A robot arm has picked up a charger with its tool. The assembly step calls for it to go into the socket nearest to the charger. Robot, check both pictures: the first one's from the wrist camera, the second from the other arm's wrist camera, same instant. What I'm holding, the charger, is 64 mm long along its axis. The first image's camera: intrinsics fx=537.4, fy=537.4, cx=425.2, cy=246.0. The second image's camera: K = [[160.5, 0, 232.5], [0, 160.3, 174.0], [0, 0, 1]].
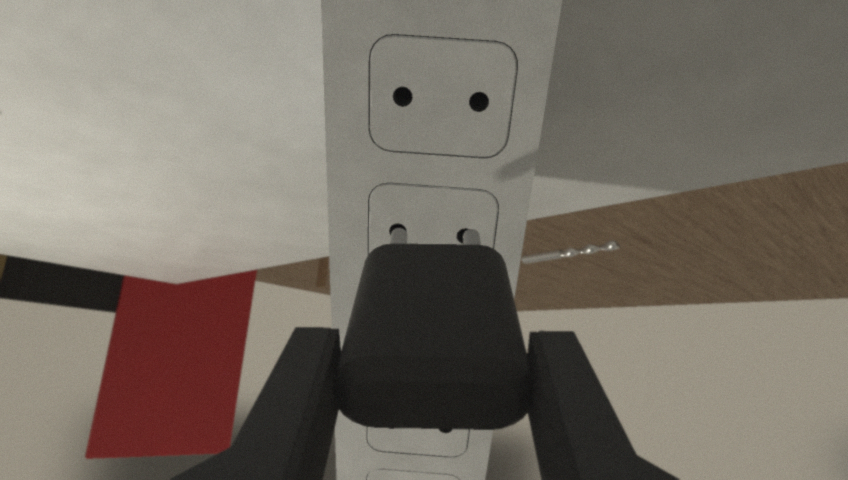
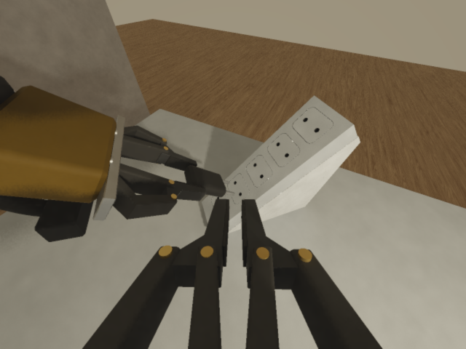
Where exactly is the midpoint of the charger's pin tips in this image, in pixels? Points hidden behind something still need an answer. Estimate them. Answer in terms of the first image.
[435, 235]

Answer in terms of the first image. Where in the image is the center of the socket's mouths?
[431, 233]

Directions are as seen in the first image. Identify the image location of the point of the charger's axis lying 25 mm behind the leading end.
[434, 283]

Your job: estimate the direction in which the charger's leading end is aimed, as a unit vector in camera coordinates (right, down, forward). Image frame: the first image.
[0.02, -0.44, 0.90]

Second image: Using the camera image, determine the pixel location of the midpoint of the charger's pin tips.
[231, 188]

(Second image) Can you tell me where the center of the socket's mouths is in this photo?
[237, 188]

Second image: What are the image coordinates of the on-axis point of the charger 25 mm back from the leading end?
[216, 184]

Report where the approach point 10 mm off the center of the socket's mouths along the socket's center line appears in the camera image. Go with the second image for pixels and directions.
[232, 187]

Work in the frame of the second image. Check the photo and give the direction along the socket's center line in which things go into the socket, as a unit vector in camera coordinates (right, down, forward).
[0.67, 0.24, 0.71]

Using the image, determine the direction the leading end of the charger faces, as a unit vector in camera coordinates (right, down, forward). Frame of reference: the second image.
[0.70, 0.24, 0.68]

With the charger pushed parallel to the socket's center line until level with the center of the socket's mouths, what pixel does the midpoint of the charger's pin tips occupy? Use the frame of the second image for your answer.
[235, 189]

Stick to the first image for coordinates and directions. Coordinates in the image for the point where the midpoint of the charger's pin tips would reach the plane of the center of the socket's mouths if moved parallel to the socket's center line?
[436, 221]

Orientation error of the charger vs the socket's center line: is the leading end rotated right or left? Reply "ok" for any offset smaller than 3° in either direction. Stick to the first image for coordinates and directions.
ok

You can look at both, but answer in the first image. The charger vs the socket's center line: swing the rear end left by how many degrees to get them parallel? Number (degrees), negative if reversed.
1.5

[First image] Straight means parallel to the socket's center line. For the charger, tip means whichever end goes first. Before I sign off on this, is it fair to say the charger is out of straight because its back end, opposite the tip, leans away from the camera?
No

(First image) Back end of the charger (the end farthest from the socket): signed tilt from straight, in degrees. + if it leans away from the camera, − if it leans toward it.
-1.8°

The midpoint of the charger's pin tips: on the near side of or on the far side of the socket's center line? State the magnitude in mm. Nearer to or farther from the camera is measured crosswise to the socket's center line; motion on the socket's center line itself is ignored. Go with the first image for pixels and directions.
3.8 mm to the near side

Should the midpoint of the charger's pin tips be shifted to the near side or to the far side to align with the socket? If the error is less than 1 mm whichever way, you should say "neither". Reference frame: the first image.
far side

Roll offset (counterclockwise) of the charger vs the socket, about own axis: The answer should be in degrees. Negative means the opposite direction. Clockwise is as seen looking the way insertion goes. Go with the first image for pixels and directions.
3.1

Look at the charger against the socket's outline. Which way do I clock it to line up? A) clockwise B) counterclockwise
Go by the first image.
A
